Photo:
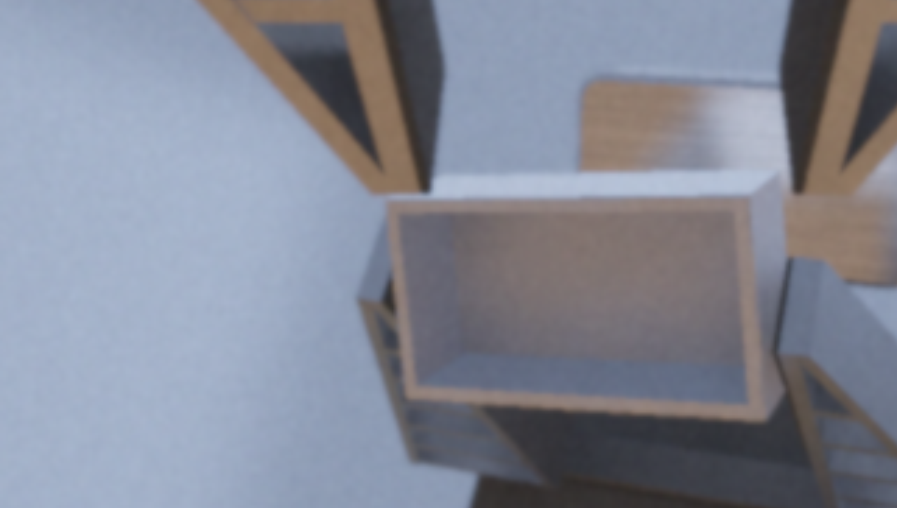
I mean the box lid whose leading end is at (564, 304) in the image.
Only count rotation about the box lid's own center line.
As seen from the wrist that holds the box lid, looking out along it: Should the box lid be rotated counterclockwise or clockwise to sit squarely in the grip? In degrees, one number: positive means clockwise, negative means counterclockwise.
-6

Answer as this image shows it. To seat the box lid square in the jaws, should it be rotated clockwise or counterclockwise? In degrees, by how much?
Clockwise, 6°

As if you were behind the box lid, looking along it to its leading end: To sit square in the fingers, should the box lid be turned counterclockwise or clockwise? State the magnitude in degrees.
Counterclockwise, 6°

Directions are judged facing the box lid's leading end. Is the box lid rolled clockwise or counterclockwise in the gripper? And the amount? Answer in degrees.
Counterclockwise, 6°
